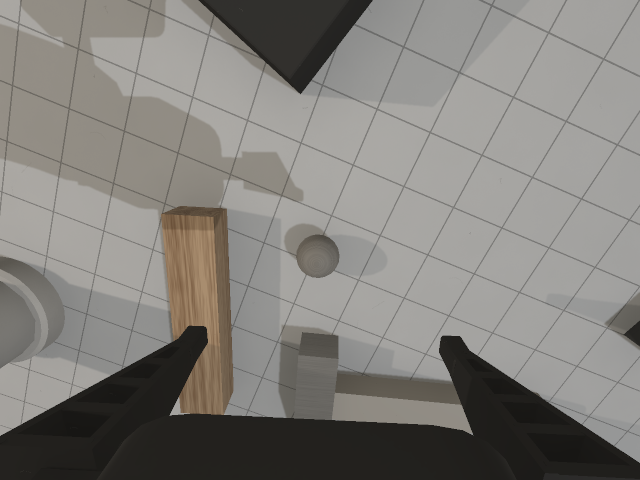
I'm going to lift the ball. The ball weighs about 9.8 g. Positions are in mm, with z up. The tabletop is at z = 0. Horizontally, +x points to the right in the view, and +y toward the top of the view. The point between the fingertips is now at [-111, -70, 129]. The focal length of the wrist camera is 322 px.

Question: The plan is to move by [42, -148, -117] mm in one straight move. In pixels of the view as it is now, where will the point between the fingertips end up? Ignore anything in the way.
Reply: [375, 409]

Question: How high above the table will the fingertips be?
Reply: 12 mm

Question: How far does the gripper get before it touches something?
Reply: About 162 mm

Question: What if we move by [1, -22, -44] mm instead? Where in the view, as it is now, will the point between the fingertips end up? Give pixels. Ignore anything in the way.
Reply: [327, 326]

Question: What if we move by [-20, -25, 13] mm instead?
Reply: [267, 414]
